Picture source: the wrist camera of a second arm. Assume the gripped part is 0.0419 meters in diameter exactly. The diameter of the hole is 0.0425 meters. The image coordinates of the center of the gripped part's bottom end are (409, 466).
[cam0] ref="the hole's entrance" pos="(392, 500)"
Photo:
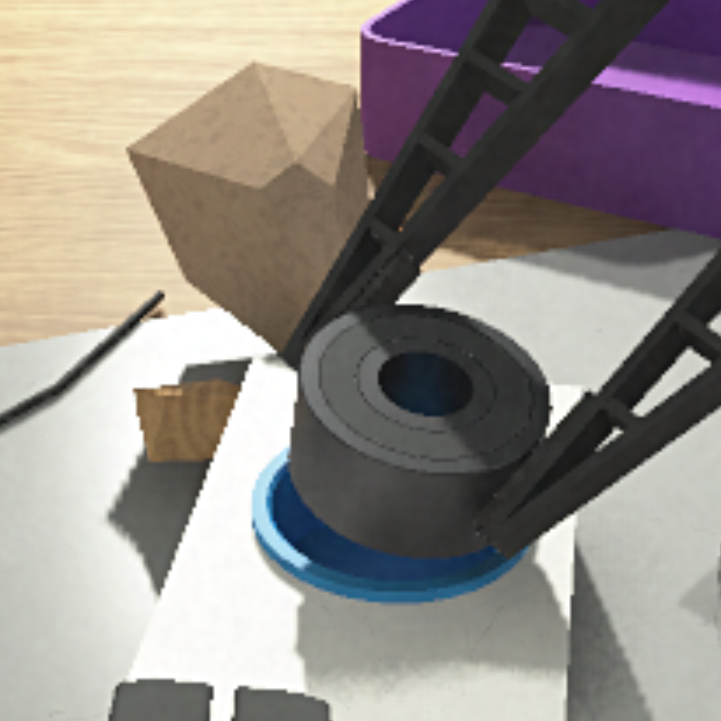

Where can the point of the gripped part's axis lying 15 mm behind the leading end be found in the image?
(422, 400)
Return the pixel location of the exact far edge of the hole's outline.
(394, 432)
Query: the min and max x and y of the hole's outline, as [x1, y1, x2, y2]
[271, 432, 514, 578]
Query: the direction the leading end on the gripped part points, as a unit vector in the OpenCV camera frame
[-0.09, 0.82, 0.57]
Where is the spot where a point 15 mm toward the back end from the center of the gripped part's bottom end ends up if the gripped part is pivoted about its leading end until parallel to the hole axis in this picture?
(411, 391)
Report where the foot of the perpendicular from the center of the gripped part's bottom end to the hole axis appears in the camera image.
(393, 455)
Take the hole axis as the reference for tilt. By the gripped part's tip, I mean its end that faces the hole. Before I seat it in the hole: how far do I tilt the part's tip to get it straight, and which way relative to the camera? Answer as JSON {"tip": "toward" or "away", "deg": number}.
{"tip": "toward", "deg": 9}
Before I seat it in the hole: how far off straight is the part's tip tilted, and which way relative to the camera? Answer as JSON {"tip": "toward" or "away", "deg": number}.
{"tip": "away", "deg": 9}
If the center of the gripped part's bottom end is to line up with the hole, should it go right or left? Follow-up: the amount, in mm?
left, 3 mm
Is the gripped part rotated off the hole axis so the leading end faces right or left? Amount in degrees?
left, 7°
